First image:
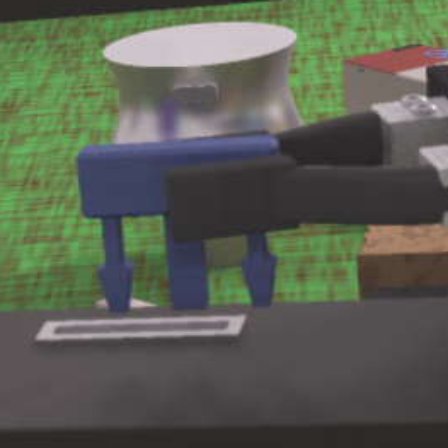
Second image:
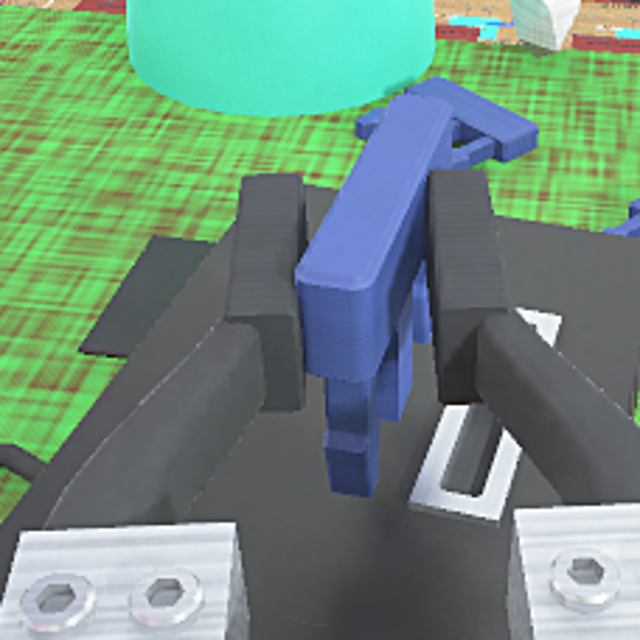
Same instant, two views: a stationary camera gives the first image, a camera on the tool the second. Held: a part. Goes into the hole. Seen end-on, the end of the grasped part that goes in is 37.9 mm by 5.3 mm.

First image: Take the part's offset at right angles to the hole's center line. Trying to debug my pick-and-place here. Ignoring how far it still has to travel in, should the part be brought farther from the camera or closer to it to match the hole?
Farther
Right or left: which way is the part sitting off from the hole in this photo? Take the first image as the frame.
right
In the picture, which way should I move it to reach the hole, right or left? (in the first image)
left
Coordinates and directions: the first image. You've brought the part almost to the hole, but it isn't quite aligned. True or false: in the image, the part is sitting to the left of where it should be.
False
